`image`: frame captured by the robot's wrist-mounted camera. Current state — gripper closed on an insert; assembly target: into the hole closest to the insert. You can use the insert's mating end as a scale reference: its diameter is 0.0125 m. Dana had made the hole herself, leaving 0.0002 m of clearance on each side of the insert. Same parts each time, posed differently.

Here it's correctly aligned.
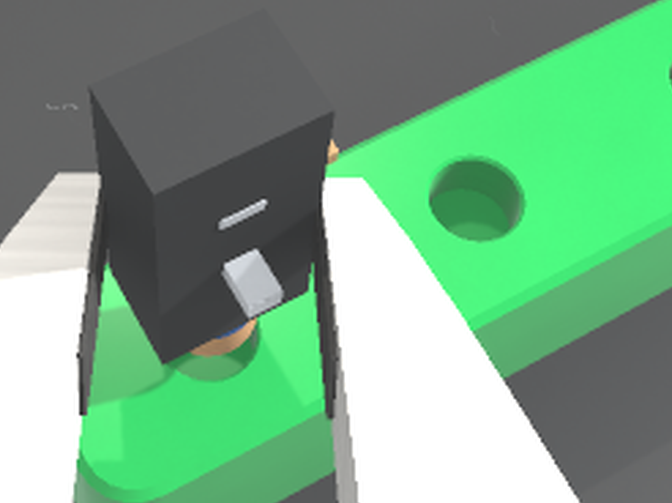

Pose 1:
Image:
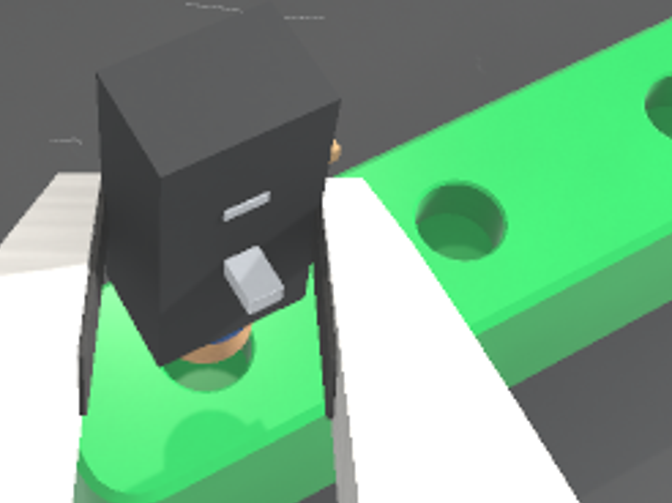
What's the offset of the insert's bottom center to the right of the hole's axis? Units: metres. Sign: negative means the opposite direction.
-0.0003
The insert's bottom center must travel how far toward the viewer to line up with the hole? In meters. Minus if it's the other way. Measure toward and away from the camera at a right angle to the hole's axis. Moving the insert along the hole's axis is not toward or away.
-0.0041
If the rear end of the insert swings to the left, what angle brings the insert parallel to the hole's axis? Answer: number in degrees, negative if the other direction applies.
1.4
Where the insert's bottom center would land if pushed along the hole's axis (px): [202, 373]

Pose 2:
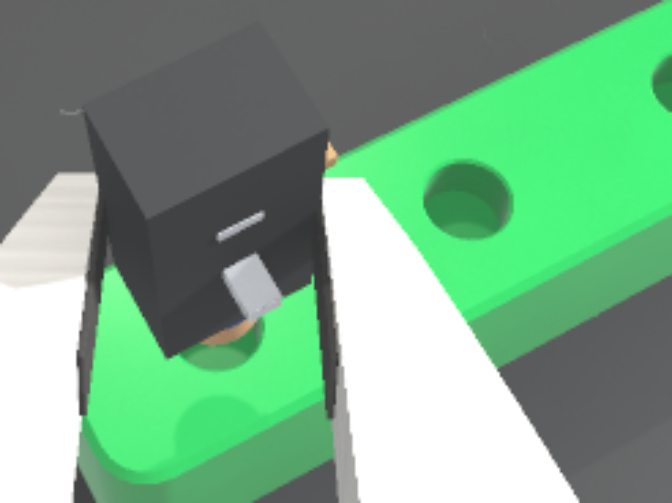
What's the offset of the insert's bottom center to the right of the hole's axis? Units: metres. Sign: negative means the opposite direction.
-0.0003
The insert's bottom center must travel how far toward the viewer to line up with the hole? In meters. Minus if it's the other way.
-0.0039
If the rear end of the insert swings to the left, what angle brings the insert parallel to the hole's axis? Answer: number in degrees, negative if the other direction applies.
-1.3
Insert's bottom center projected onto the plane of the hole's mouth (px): [212, 352]
